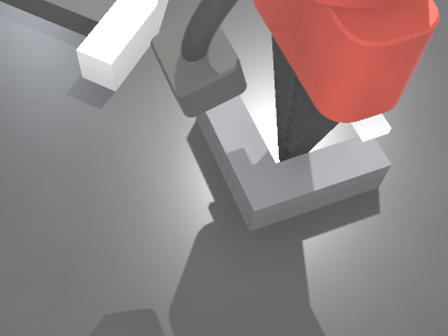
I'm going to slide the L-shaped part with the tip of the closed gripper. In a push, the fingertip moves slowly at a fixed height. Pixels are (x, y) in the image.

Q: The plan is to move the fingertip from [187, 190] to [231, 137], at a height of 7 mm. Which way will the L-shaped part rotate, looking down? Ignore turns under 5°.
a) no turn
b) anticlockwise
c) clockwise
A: c
